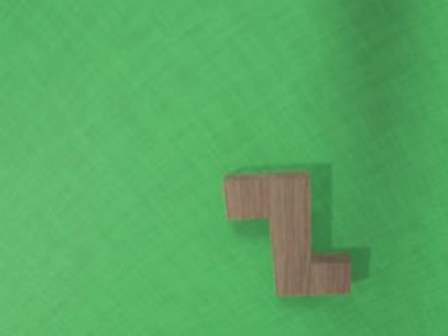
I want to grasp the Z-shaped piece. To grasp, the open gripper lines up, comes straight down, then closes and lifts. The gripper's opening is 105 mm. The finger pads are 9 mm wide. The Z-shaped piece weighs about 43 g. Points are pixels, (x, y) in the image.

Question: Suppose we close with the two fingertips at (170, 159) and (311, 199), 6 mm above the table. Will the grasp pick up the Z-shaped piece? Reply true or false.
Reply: false
